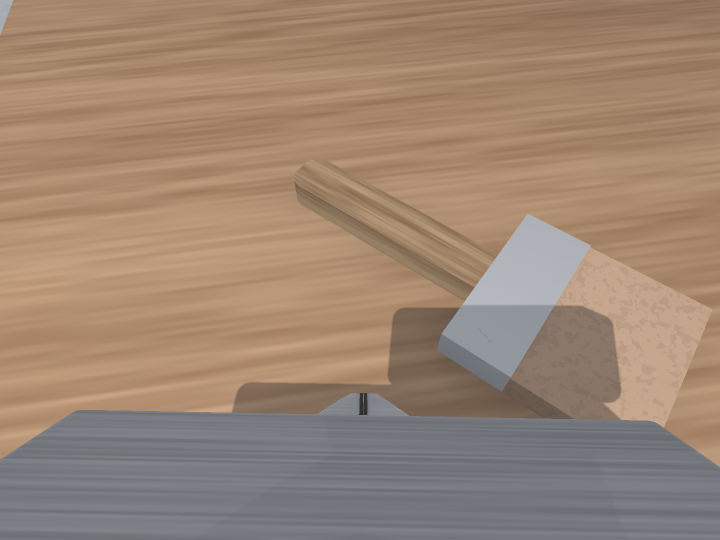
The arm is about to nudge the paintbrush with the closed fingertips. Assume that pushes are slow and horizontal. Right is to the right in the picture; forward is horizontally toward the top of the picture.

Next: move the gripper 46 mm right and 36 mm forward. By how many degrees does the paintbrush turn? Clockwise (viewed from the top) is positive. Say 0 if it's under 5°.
0

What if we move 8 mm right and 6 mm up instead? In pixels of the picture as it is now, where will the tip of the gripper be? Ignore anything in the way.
[388, 393]

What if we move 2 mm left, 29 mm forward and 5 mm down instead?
[358, 325]
